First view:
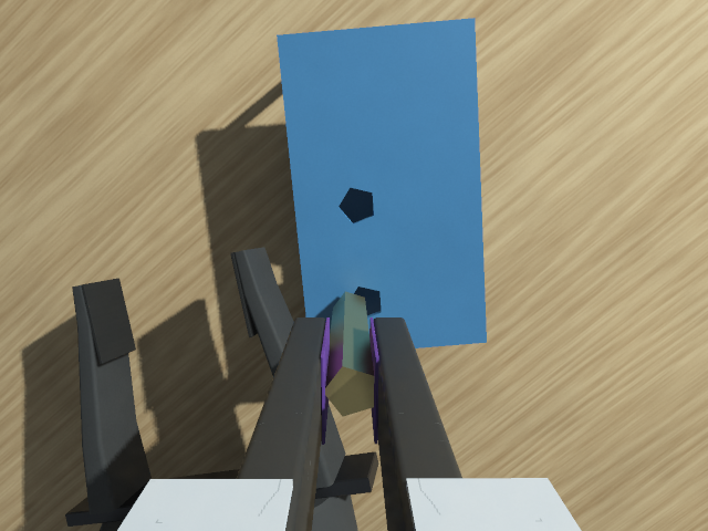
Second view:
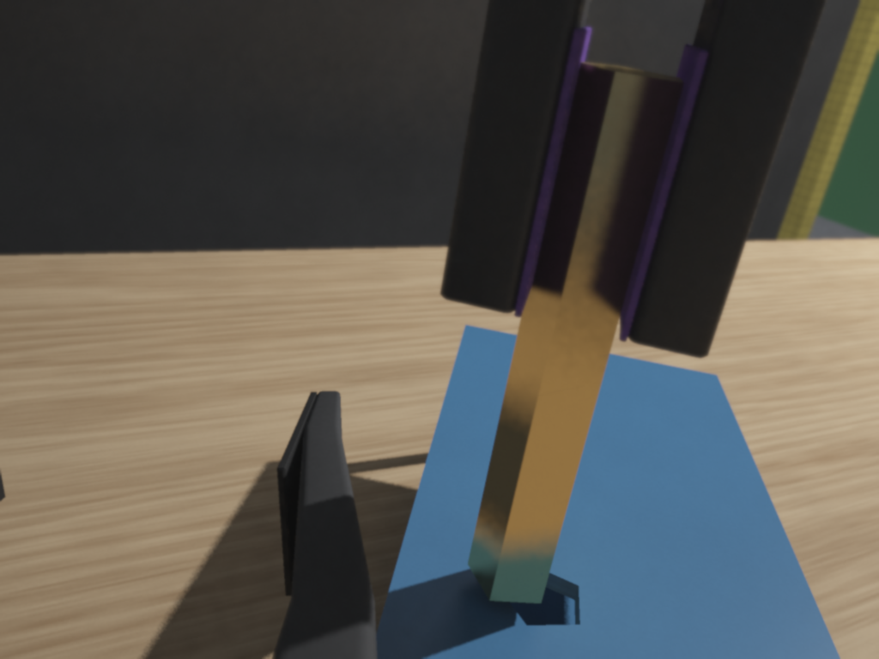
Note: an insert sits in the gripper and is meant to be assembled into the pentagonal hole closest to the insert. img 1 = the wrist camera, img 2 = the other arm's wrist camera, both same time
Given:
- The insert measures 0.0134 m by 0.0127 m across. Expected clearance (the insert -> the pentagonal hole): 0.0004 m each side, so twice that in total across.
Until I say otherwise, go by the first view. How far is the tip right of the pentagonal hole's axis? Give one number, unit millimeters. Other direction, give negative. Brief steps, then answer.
Tip at (350, 307), pentagonal hole at (365, 303)
Gap along the axis ≈ 3.0 mm
Pushed straight in, it lands at (350, 305)
Its miss has a component of 14.9 px left
Scale that way ≈ 2.46 px/mm
Offset = 14.9 / 2.46 = 6.1 mm
So: -6.1
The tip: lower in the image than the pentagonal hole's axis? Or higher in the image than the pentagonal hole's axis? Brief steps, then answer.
Tip at (350, 307), pentagonal hole at (365, 303)
Gap along the axis ≈ 3.0 mm
Pushed straight in, it lands at (350, 305)
Its miss has a component of 2.3 px down in the image
Scale that way ≈ 2.38 px/mm
Offset = 2.3 / 2.38 = 1.0 mm
So: lower
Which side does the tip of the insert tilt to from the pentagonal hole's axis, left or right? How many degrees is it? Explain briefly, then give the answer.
Tip at (350, 307)
50 mm back along its center line: (350, 350)
If it were straight, that would be at (350, 350)
The difference has a component of 0.0 px right
At about 3.28 px/mm, that's 0.0 / 3.28 = 0.0 mm
Its back end leans asin(0.0 / 50) = 0° that way
So: 0°
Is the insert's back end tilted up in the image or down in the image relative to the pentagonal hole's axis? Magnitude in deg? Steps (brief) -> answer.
Tip at (350, 307)
50 mm back along its center line: (350, 350)
If it were straight, that would be at (350, 350)
The difference has a component of 0.0 px up in the image
At about 3.12 px/mm, that's 0.0 / 3.12 = 0.0 mm
Its back end leans asin(0.0 / 50) = 0° that way
So: 0°
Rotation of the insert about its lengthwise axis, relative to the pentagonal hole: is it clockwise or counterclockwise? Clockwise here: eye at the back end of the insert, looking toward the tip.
clockwise
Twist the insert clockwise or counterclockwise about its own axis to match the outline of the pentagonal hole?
counterclockwise
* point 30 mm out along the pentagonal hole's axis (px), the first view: (368, 325)
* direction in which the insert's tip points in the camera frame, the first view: [-0.01, -0.18, 0.98]
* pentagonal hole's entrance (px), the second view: (542, 596)
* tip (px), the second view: (509, 575)
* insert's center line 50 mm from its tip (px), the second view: (579, 293)
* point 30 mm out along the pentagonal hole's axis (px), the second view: (584, 443)
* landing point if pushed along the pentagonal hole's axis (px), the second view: (505, 590)
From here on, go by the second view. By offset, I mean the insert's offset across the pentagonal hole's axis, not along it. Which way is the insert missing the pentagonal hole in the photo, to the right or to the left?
It's missing it to the left.
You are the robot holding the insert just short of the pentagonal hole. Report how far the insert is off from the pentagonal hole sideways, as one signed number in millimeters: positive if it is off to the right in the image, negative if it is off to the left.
-6.0 mm
